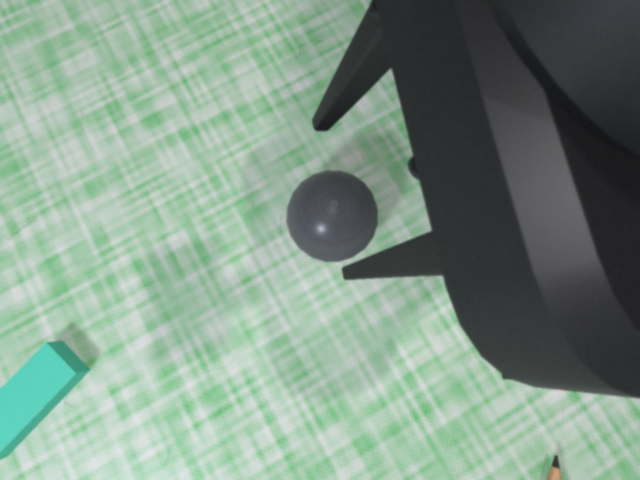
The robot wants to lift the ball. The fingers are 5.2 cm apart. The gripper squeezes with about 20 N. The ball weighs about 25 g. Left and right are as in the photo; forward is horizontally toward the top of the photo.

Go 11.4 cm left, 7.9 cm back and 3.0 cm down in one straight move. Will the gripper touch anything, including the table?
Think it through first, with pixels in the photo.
Path of the gripper's tip: (334, 196) to (52, 405)
Height above the table: 6.1 cm to 3.1 cm
Nothing is in the way.
Answer: No.
